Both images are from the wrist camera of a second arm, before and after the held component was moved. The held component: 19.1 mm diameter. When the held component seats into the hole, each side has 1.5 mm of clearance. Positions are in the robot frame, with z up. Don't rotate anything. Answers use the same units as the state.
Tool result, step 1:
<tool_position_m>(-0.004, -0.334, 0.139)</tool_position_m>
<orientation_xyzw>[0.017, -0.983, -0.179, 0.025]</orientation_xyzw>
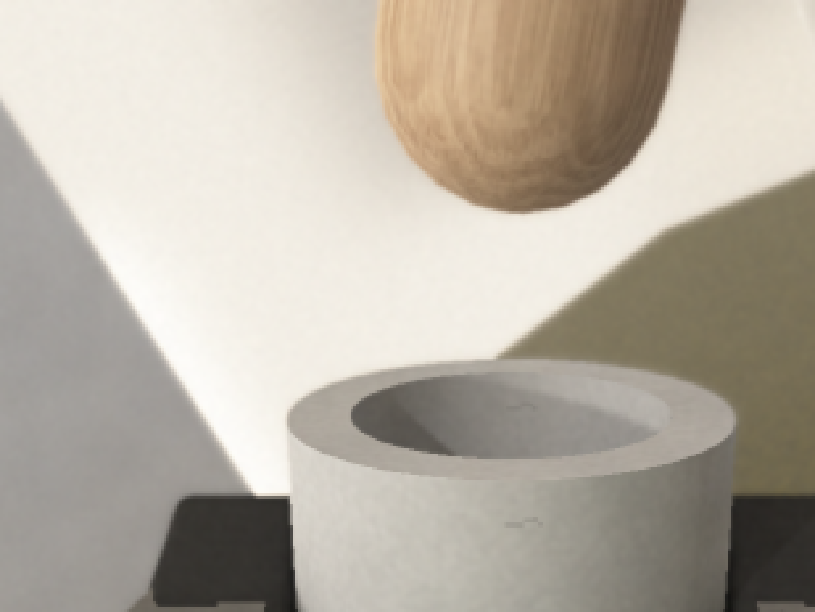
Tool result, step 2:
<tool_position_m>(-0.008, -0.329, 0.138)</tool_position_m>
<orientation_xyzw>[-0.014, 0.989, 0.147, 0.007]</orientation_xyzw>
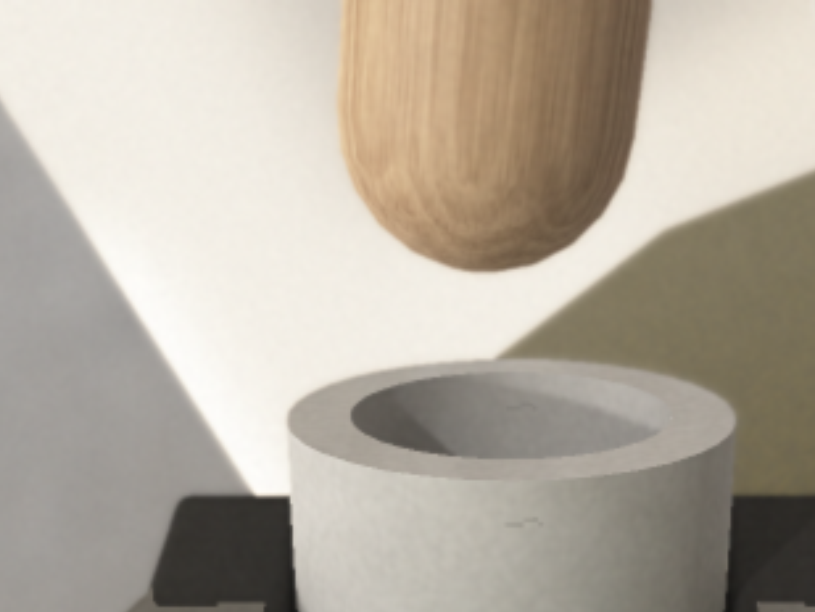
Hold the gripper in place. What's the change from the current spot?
(0.000, 0.000, 0.000)
